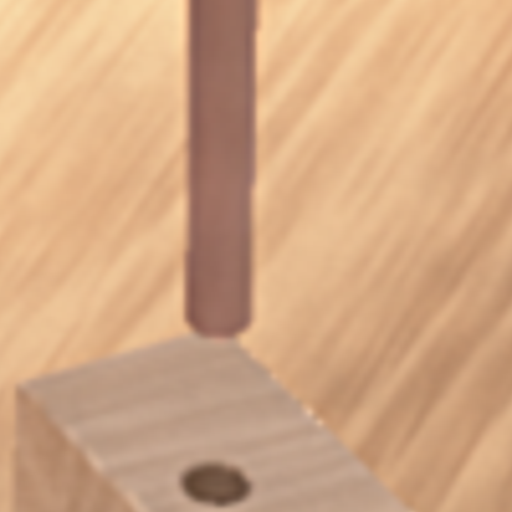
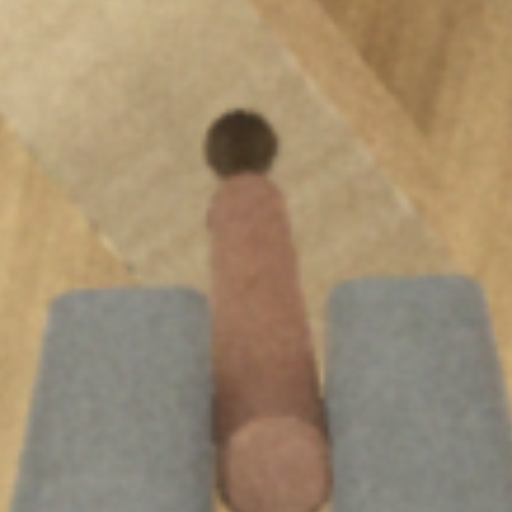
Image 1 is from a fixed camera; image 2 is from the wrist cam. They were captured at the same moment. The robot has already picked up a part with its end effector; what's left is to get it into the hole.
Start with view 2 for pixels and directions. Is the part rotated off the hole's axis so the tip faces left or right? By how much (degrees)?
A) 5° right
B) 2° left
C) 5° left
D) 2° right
B
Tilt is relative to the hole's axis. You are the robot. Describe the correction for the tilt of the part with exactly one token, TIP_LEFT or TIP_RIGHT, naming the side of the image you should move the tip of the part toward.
TIP_RIGHT
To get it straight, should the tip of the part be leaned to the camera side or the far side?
Lean it 2° to the camera side.
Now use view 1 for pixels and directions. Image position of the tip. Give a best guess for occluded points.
[218, 323]
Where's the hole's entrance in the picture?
[216, 483]
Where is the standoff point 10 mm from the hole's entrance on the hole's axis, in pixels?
[221, 400]
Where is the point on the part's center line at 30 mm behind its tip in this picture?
[221, 69]
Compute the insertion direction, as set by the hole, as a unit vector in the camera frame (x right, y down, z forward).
[0.03, 0.87, 0.49]
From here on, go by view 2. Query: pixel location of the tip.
[247, 211]
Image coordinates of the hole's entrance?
[240, 147]
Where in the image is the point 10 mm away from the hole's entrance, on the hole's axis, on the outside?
[239, 179]
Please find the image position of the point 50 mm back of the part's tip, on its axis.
[272, 444]
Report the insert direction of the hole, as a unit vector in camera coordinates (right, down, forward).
[-0.10, -0.14, 0.99]
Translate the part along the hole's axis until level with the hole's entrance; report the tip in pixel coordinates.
[247, 147]
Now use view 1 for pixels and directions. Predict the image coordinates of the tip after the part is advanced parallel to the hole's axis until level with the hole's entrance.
[210, 482]
